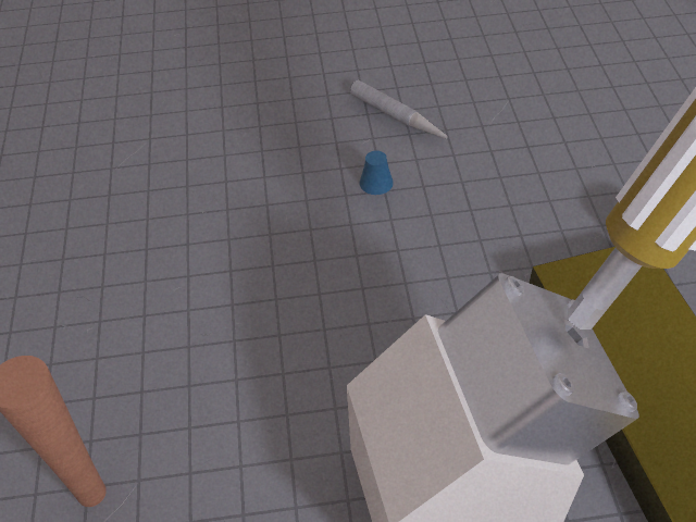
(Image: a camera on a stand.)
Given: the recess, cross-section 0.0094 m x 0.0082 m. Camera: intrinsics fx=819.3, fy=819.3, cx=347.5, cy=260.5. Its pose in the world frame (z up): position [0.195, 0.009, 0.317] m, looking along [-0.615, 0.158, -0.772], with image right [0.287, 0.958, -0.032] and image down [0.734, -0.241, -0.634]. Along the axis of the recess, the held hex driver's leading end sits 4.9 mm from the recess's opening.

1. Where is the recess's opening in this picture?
(576, 333)

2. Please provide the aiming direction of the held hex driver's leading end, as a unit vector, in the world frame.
[0.05, -0.42, -0.91]

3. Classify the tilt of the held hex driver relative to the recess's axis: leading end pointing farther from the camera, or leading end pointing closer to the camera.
Farther

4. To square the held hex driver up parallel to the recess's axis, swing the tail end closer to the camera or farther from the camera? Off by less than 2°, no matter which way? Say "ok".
Farther

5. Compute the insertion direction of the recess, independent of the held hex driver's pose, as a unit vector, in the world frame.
[-0.02, -0.66, -0.75]

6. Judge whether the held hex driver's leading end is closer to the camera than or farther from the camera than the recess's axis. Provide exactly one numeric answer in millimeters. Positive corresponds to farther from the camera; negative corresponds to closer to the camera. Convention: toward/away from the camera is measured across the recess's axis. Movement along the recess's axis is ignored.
-4.6

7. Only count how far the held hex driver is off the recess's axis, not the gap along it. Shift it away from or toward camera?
Away

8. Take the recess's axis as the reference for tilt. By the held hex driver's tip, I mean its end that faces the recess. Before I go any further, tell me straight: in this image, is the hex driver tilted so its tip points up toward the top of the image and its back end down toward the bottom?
No

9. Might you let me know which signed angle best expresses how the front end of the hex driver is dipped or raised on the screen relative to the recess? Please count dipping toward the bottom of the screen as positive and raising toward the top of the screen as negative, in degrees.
+11°

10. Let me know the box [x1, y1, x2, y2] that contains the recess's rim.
[566, 322, 586, 345]

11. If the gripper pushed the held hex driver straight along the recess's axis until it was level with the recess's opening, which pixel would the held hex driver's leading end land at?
(566, 330)

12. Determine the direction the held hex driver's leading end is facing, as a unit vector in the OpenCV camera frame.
[-0.36, 0.72, 0.60]

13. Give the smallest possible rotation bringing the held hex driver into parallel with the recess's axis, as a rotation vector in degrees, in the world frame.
[-16, 3, -3]

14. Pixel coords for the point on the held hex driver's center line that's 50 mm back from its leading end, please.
(673, 199)

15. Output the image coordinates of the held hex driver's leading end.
(578, 321)
